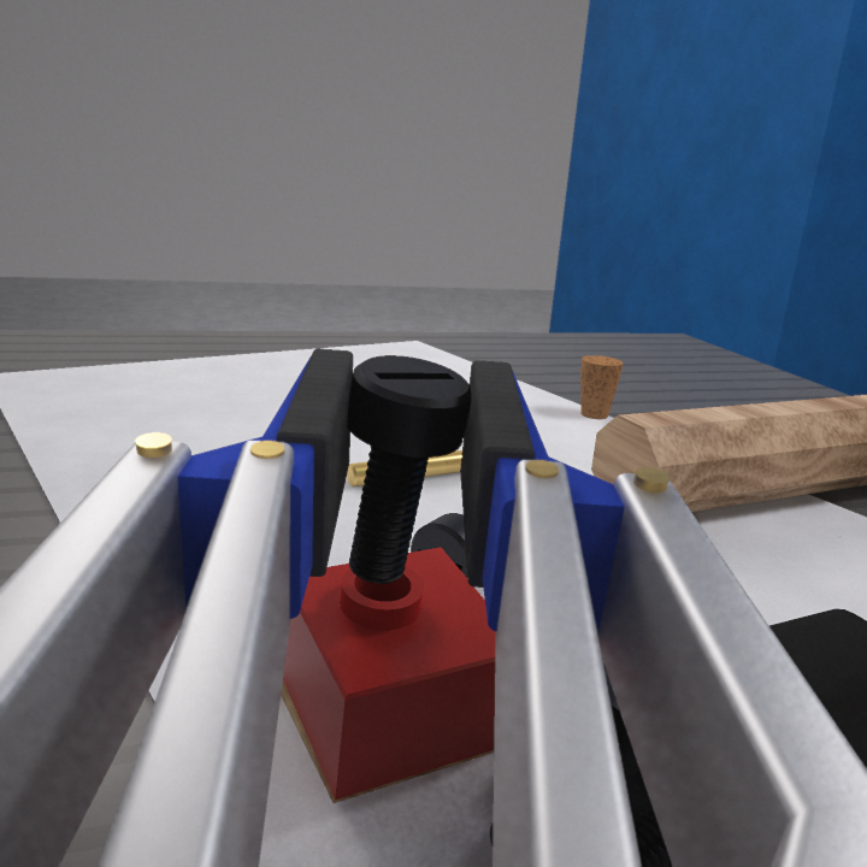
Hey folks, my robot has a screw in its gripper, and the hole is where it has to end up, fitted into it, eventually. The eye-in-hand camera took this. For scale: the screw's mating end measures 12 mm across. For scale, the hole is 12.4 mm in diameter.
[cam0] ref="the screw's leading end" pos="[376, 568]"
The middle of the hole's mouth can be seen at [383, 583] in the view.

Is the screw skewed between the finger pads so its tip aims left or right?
left
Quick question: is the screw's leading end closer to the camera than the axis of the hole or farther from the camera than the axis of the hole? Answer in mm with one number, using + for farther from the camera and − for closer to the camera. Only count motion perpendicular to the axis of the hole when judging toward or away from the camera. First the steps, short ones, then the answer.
Tip at [376, 568], hole at [383, 583]
Gap along the axis ≈ 6.8 mm
Pushed straight in, it lands at [373, 594]
Its miss has a component of 11.9 px closer to the camera
Scale that way ≈ 2.81 px/mm
Offset = 11.9 / 2.81 = 4.2 mm
So: -4.2
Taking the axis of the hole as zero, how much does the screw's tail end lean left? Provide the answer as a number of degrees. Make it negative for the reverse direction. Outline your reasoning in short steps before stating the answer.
Tip at [376, 568]
30 mm back along its center line: [402, 440]
If it were straight, that would be at [390, 438]
The difference has a component of 11.9 px right
At about 5.2 px/mm, that's 11.9 / 5.2 = 2.3 mm
Its tail end leans asin(2.3 / 30) = 4° that way, so its tip points left
So: -4
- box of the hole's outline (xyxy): [354, 567, 411, 601]
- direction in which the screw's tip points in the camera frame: [-0.20, 0.89, 0.41]
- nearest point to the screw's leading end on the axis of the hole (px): [386, 557]
